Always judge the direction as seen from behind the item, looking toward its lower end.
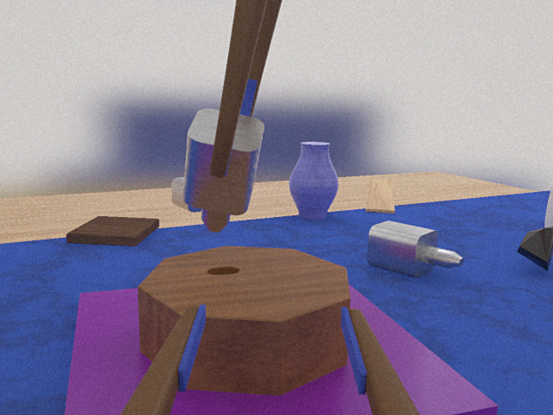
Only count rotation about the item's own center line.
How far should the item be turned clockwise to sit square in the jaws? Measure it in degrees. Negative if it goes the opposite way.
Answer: +3
